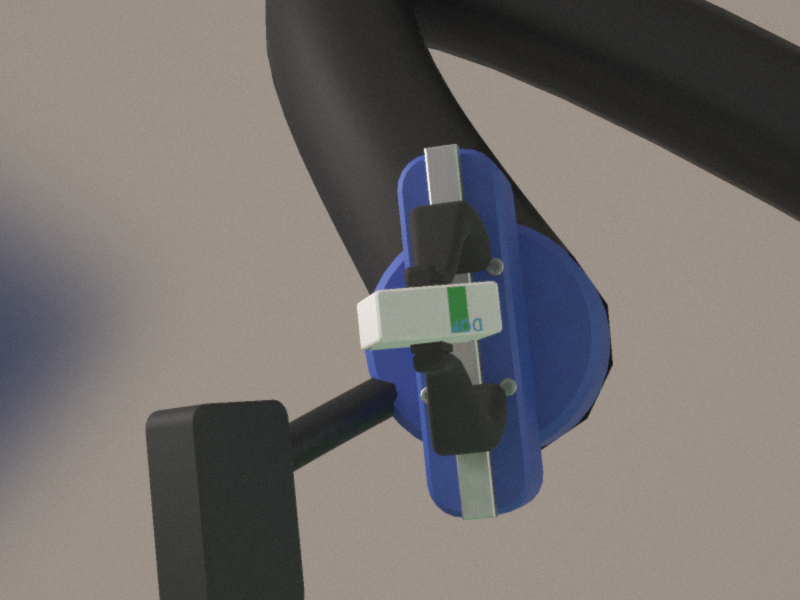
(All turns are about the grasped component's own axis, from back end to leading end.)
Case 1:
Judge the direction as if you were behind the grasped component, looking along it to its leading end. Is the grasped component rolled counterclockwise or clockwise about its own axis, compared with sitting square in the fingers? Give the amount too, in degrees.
0°
